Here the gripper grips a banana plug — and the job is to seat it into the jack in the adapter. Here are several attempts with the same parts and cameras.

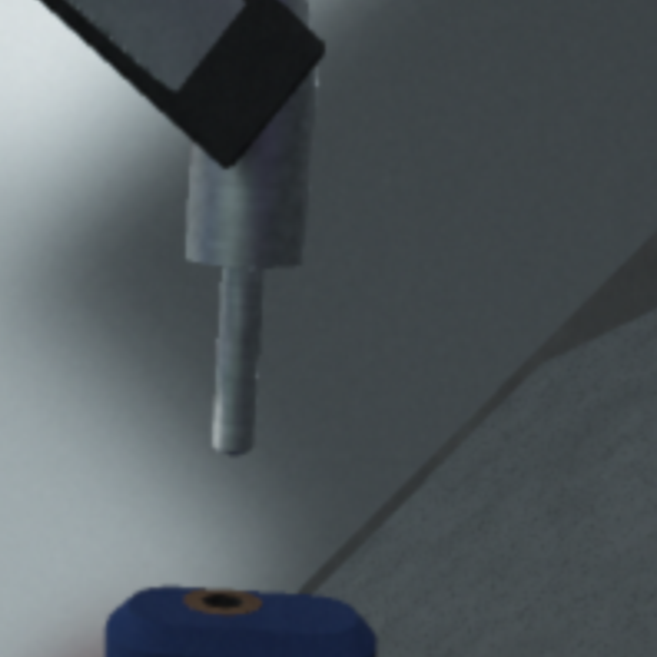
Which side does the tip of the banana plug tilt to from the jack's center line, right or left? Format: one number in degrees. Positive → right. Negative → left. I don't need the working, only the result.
0
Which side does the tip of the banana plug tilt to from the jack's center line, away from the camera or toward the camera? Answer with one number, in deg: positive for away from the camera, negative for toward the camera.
0
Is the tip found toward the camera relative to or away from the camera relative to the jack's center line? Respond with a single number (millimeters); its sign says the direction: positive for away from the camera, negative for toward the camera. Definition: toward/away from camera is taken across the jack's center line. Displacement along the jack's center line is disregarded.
0
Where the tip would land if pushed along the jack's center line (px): (222, 601)
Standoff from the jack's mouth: 15 mm

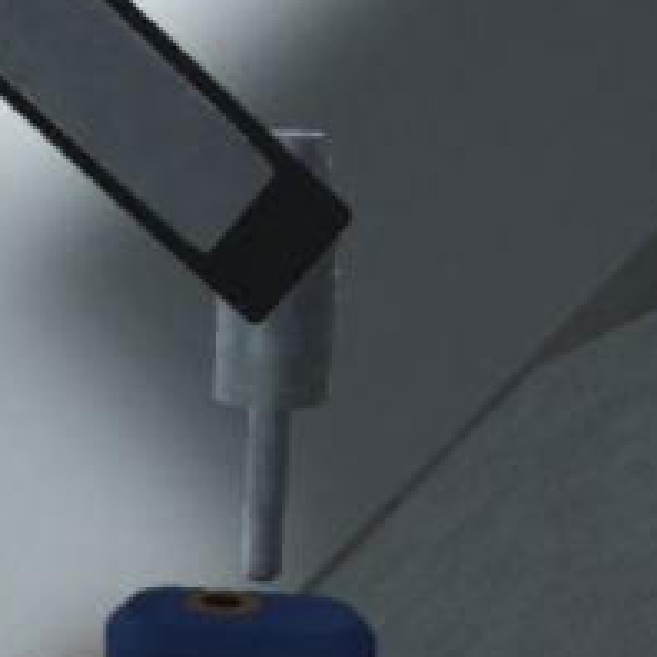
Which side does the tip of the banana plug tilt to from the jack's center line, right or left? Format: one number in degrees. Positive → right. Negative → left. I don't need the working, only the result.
1
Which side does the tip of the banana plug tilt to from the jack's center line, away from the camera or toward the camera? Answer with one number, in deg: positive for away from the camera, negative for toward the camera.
0
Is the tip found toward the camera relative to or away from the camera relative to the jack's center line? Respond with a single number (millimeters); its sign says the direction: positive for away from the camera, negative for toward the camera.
0
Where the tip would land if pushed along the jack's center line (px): (258, 604)
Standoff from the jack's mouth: 3 mm

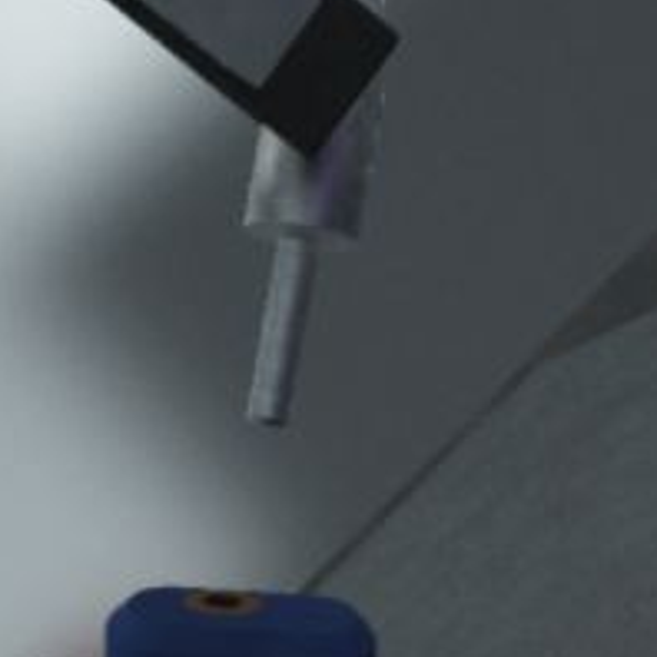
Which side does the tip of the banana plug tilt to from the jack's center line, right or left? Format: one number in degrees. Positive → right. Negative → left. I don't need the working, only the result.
-6
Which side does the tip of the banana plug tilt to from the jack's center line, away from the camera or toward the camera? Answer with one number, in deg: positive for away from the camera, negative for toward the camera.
-18
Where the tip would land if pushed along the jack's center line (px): (253, 603)
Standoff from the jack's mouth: 18 mm

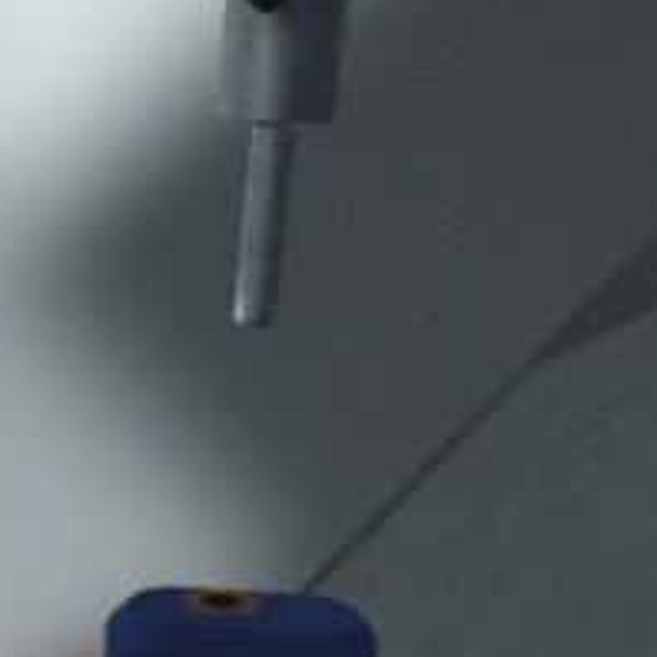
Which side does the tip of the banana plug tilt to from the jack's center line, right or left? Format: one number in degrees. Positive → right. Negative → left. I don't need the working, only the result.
-2
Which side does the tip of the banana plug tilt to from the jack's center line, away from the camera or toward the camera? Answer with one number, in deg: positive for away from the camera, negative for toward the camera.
-1
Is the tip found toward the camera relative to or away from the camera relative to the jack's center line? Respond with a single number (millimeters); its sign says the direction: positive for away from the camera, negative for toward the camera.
0
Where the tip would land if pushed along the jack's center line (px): (235, 602)
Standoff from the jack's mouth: 27 mm

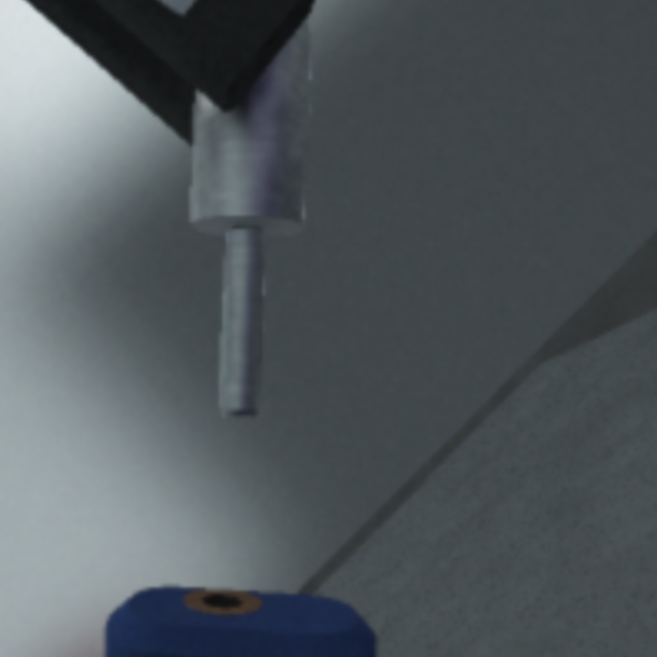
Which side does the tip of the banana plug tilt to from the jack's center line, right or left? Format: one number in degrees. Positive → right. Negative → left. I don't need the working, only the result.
1
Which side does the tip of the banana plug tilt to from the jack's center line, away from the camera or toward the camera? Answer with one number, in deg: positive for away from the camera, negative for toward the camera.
-17
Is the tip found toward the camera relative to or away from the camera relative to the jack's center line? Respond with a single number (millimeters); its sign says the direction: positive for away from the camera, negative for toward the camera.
2
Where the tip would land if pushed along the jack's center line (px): (226, 595)
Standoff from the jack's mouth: 18 mm

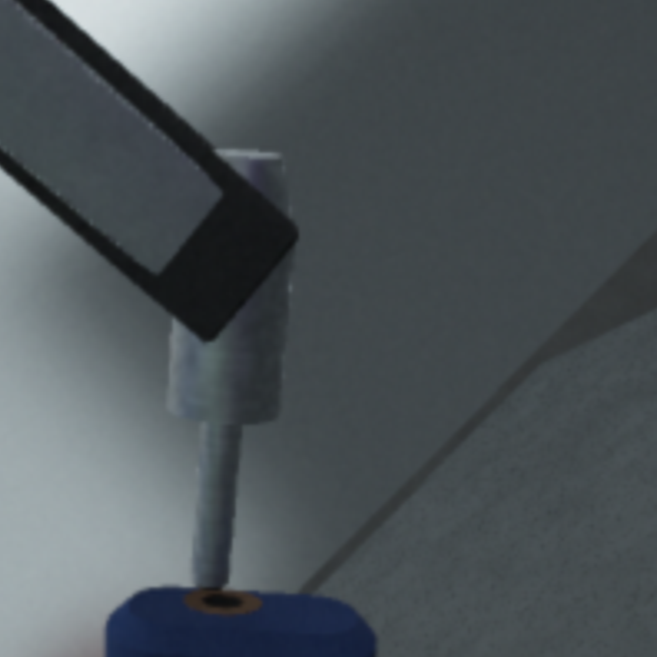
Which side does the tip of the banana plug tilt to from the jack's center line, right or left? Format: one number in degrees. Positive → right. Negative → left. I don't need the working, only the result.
-1
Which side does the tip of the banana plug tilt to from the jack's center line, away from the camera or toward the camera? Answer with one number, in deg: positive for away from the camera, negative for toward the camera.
1
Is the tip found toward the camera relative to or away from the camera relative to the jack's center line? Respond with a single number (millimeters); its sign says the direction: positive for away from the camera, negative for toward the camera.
2
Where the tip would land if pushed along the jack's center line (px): (208, 595)
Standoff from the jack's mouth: 1 mm

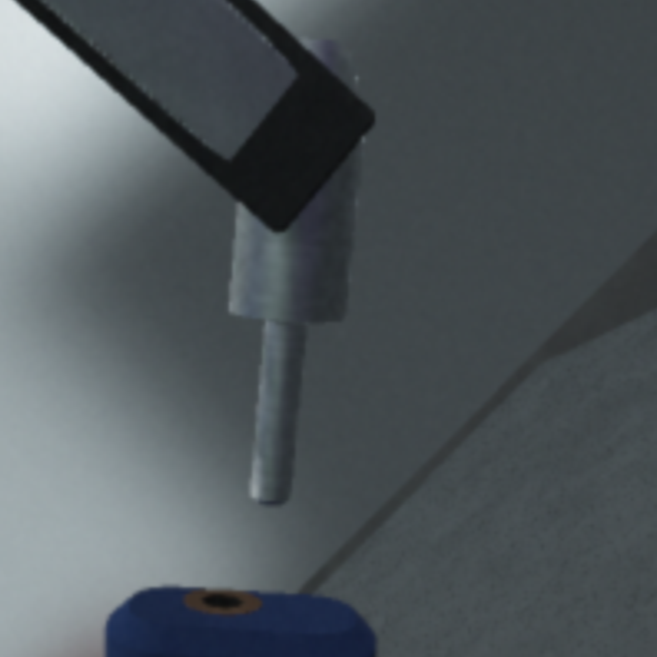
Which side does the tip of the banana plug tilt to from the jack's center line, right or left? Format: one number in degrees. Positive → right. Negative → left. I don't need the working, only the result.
-1
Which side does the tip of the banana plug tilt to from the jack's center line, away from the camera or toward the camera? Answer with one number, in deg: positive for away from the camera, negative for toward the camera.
-2
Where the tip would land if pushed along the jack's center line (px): (262, 603)
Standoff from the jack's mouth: 10 mm

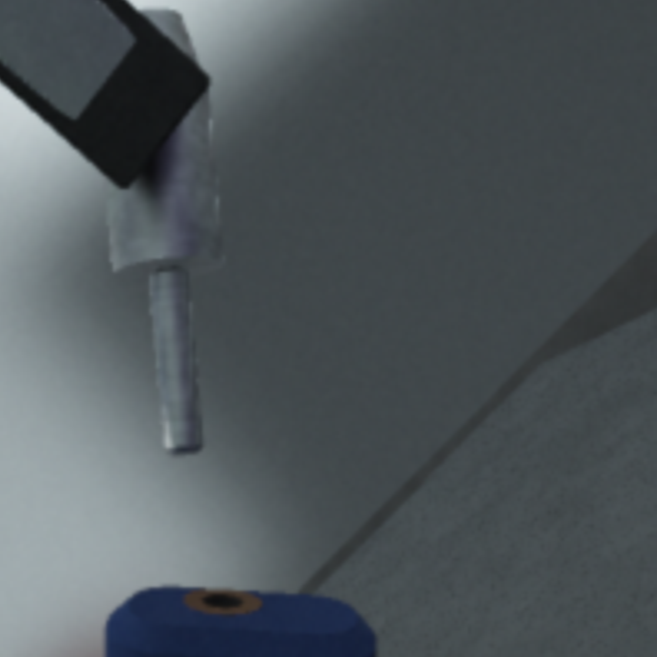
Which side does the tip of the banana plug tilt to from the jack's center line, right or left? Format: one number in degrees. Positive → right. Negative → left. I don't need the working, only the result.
8
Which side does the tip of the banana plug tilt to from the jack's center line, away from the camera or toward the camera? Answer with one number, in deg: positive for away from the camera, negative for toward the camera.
-19
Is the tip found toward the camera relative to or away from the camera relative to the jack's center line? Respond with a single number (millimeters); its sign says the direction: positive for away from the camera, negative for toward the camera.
3
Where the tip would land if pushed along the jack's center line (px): (177, 590)
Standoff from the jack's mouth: 14 mm
